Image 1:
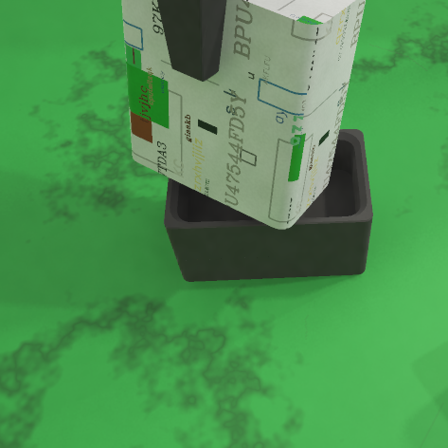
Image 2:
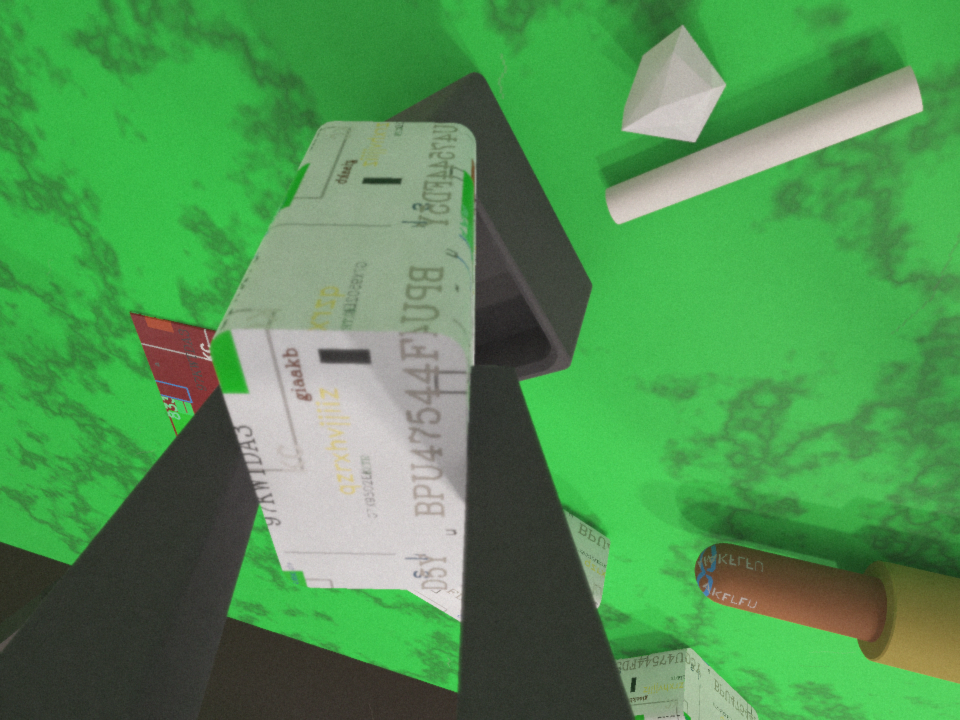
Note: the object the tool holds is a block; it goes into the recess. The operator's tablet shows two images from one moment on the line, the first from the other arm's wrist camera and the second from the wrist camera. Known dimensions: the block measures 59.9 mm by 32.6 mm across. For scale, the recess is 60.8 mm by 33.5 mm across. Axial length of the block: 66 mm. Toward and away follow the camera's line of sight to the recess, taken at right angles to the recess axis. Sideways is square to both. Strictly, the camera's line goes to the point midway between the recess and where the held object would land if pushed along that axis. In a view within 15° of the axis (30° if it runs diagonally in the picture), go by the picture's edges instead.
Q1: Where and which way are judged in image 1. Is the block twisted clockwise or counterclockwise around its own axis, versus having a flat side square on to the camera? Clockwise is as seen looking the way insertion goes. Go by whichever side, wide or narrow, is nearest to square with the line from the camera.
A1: Clockwise
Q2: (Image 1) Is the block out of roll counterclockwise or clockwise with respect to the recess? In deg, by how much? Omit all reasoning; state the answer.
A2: 31° clockwise
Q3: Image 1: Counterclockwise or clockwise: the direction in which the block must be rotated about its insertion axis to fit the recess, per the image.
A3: counterclockwise
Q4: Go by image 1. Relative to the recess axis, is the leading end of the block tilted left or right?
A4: Left
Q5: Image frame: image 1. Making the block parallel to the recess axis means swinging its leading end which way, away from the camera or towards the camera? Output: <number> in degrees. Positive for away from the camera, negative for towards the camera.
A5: +12
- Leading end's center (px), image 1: (231, 168)
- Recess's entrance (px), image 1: (268, 175)
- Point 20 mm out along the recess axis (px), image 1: (265, 135)
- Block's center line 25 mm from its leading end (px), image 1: (236, 104)
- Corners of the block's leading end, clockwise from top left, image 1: (126, 157), (186, 113), (333, 179), (285, 233)
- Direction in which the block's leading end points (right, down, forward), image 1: [-0.16, 0.72, 0.68]
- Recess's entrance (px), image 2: (439, 282)
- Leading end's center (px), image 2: (403, 252)
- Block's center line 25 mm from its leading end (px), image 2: (391, 319)
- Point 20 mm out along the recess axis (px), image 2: (409, 331)
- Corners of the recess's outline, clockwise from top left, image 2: (314, 199), (427, 141), (556, 360), (448, 390)
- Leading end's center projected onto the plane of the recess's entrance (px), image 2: (411, 242)
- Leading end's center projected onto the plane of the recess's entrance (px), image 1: (233, 177)
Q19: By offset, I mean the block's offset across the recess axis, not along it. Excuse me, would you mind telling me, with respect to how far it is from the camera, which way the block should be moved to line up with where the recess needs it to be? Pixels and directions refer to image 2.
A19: Farther from the camera
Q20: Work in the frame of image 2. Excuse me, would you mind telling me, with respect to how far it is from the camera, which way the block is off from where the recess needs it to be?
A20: Too near the camera
